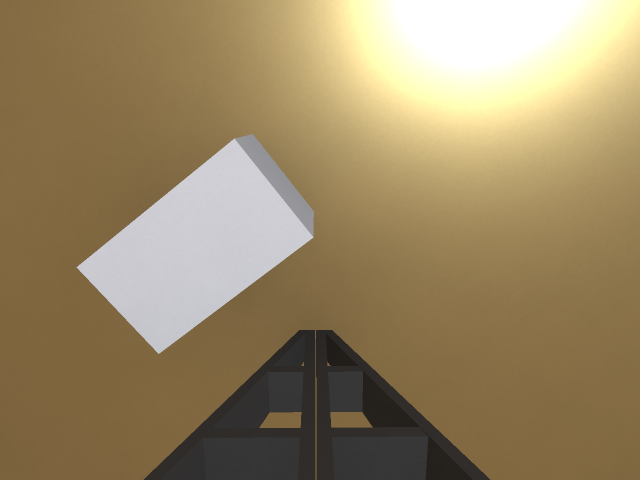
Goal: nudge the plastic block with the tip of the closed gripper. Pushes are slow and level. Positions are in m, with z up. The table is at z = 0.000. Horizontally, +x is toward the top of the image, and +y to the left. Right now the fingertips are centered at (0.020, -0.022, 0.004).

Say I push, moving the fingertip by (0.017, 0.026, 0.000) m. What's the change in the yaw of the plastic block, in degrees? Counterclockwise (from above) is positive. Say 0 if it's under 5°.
-32

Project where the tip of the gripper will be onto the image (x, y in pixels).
(200, 275)

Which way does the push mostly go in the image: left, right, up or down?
left

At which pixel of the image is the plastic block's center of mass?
(209, 236)

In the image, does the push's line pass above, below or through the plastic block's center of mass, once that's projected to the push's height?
Below it

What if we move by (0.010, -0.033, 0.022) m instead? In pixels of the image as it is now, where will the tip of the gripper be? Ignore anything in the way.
(493, 345)

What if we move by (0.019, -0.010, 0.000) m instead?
(359, 266)
